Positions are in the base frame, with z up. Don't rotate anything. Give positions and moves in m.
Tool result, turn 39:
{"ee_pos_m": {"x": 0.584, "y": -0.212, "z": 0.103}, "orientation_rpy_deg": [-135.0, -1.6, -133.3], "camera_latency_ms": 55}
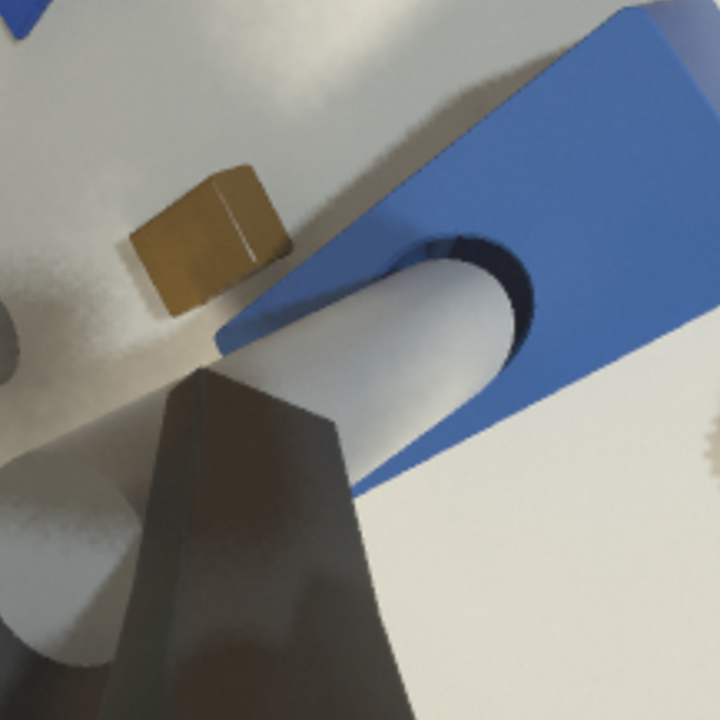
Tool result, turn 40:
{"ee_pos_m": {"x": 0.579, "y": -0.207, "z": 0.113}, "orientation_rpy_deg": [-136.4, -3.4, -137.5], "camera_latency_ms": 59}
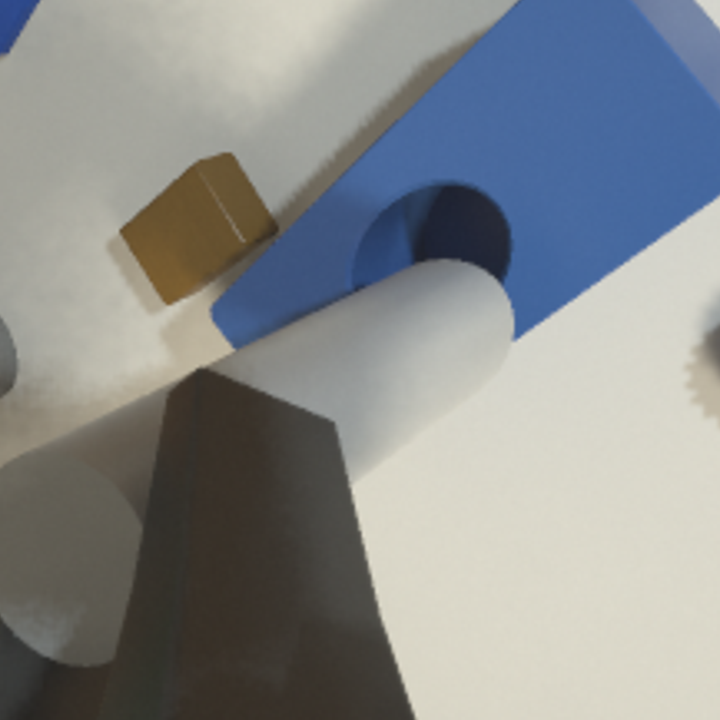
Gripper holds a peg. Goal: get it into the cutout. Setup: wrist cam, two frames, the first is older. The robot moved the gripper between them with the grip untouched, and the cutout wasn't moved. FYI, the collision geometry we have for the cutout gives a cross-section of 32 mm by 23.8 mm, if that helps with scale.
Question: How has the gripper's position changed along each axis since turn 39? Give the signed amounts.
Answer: {"x": -0.005, "y": 0.005, "z": 0.010}
